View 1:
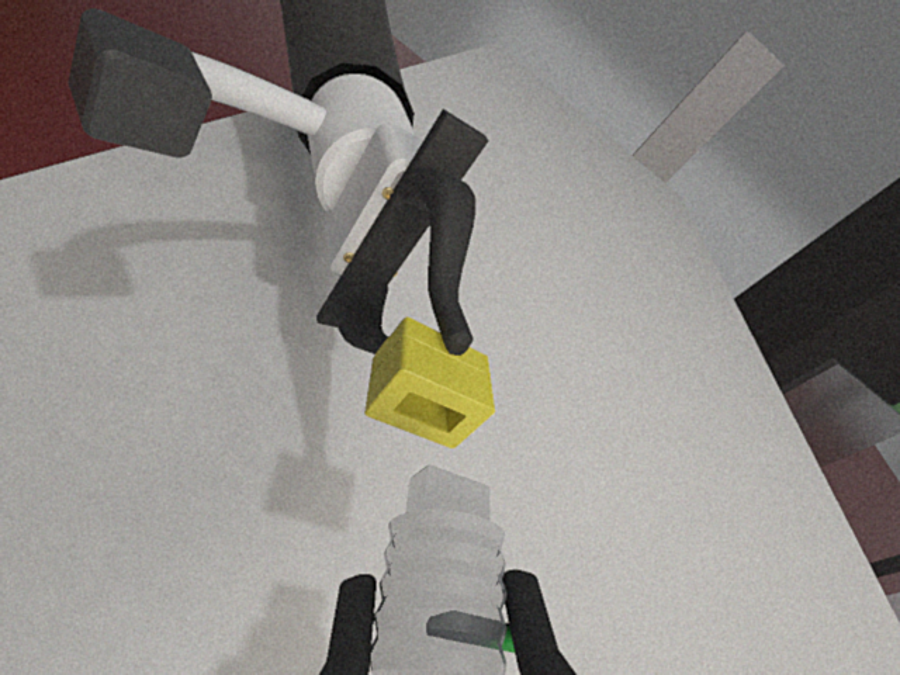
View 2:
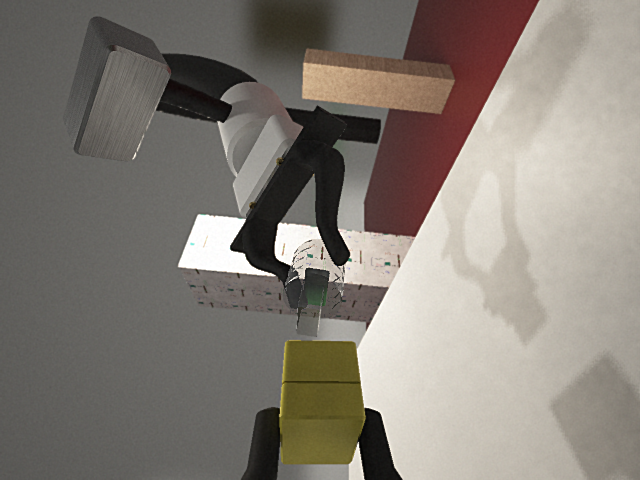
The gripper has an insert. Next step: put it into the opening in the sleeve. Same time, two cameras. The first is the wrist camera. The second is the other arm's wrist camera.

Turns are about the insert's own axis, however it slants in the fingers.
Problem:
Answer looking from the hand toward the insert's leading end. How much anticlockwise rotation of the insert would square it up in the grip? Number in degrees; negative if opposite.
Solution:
29
